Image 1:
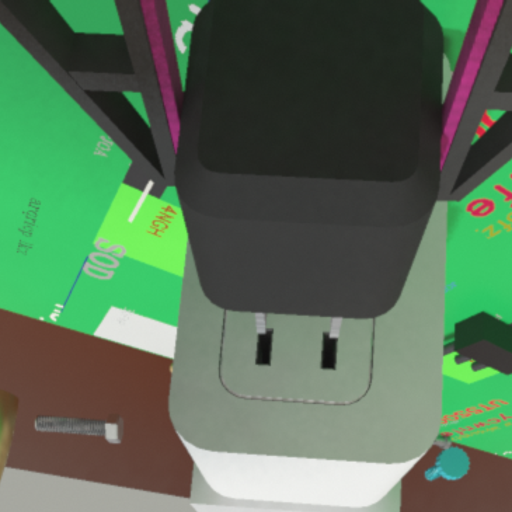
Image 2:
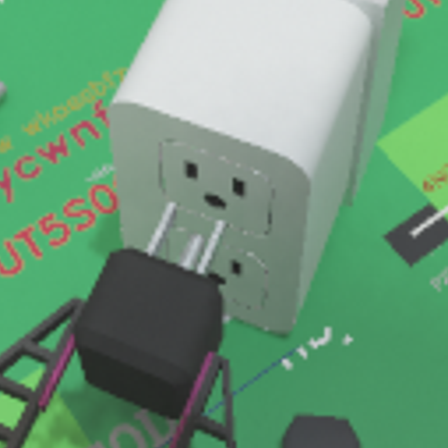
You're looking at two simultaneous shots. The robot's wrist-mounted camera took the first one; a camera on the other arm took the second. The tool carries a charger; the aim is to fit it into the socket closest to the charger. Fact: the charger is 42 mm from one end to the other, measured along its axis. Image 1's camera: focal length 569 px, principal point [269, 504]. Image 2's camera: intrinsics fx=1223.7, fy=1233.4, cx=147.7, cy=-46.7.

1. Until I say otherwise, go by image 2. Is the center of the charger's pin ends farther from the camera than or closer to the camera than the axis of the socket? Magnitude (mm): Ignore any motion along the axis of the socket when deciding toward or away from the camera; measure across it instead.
Farther, 0.2 mm
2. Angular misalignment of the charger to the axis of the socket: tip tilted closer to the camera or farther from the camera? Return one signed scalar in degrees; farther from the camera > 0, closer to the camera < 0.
0
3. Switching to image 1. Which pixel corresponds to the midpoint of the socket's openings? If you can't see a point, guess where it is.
[298, 324]
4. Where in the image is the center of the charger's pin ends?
[300, 292]
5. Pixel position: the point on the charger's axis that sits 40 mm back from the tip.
[312, 92]
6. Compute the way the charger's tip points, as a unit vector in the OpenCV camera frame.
[0.02, 0.18, 0.98]
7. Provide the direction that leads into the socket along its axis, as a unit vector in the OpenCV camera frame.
[0.02, 0.17, 0.98]
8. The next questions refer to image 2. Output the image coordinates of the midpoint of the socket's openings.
[215, 189]
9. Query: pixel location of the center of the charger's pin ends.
[198, 227]
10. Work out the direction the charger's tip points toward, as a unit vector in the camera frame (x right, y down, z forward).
[0.40, -0.71, 0.58]
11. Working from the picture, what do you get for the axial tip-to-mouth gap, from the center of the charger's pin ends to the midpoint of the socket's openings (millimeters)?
11.0 mm
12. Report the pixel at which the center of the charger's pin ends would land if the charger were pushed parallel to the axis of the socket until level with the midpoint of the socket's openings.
[215, 190]
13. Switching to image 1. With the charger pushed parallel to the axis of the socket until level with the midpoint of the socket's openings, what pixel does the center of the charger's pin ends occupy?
[298, 323]
